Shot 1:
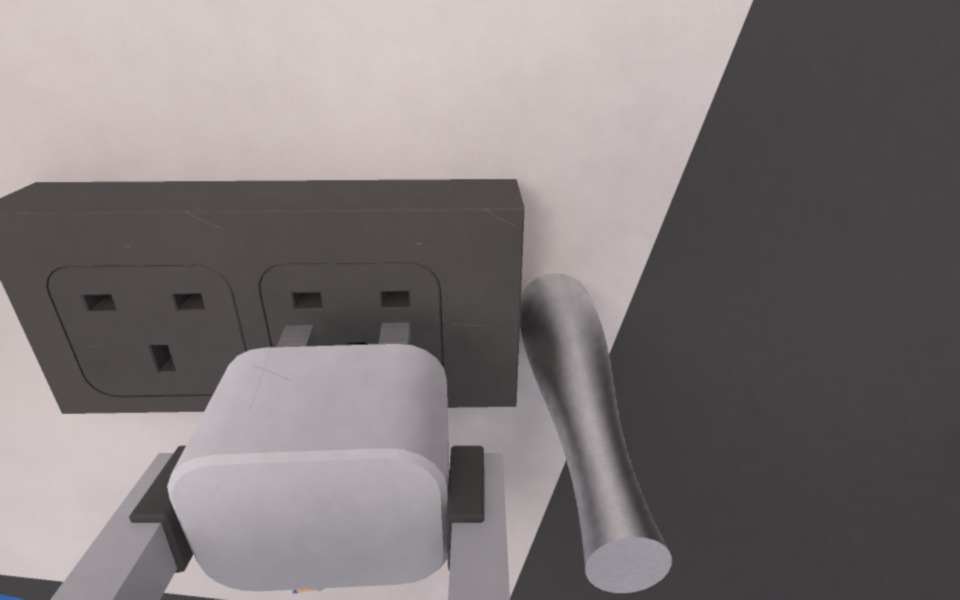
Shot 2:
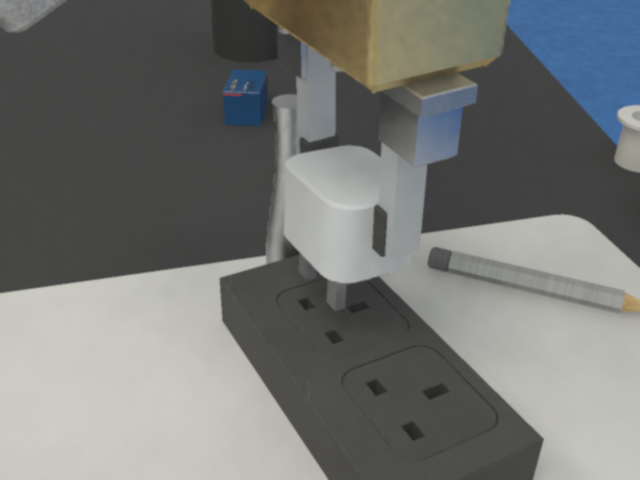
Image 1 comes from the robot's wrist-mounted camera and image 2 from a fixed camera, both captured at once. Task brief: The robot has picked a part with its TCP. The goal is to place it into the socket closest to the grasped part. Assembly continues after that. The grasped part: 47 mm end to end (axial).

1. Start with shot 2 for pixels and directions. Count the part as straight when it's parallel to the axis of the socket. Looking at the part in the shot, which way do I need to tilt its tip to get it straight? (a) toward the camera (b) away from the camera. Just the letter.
b

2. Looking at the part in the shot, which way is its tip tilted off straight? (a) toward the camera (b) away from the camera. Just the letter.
a

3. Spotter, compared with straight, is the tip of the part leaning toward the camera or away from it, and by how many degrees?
Toward the camera, 3°

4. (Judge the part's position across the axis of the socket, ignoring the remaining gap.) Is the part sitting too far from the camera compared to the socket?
Yes
